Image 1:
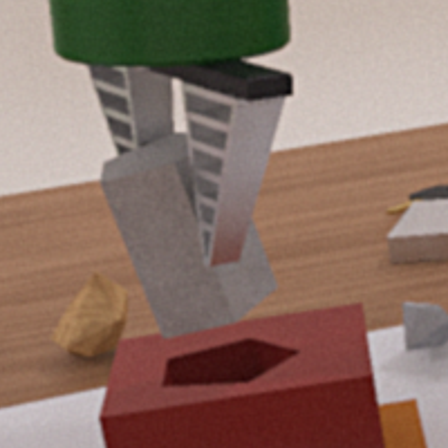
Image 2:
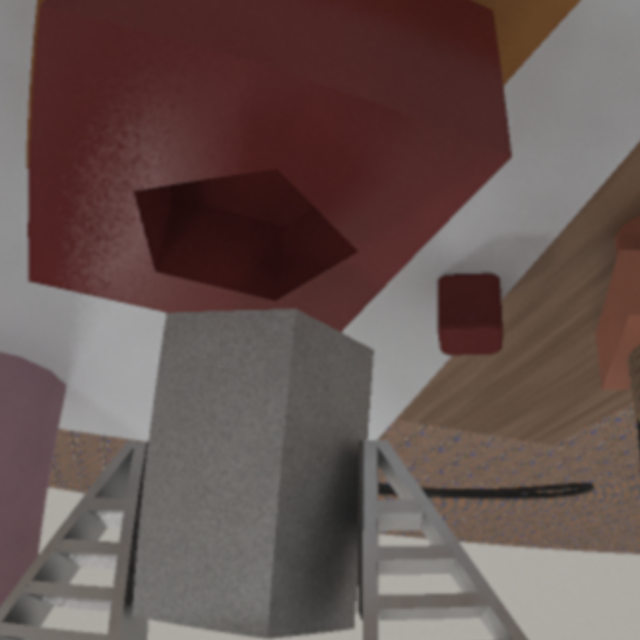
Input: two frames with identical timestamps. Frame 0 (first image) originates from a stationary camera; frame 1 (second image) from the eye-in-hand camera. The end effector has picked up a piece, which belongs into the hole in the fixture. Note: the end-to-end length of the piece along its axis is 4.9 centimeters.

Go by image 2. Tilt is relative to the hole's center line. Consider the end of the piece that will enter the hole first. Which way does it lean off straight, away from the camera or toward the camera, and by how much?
Toward the camera, 10°
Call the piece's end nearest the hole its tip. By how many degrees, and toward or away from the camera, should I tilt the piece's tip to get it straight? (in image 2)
10 degrees, away from the camera.
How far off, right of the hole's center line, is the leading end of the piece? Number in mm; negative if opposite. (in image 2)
7.4
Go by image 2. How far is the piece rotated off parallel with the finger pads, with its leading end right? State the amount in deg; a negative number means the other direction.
5
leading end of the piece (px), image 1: [215, 308]
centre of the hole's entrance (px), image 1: [225, 363]
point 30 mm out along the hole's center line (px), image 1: [208, 268]
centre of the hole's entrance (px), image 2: [238, 241]
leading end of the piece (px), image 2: [265, 340]
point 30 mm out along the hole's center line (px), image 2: [216, 386]
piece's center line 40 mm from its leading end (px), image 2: [243, 567]
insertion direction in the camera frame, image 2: [0.04, -0.92, 0.39]
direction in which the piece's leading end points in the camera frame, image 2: [0.07, -0.97, 0.22]
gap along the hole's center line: 19.6 mm
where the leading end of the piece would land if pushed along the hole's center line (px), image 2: [276, 250]
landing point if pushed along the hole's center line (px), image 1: [226, 370]
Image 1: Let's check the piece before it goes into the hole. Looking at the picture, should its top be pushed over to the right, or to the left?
Right
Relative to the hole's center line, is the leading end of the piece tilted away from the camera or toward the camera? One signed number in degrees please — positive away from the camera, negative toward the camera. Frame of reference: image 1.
2
